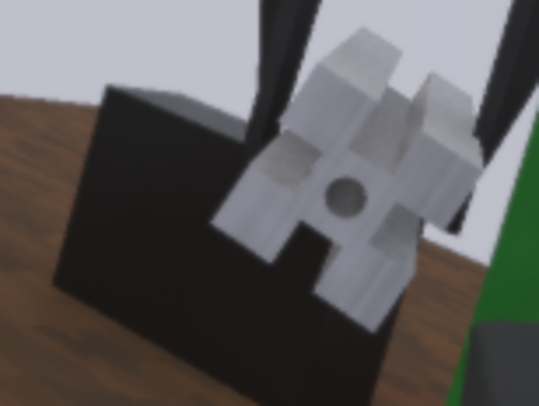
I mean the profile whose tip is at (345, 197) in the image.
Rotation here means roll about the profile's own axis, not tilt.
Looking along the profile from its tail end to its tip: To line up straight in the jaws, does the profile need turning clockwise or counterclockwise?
Clockwise
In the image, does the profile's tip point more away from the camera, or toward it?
Toward
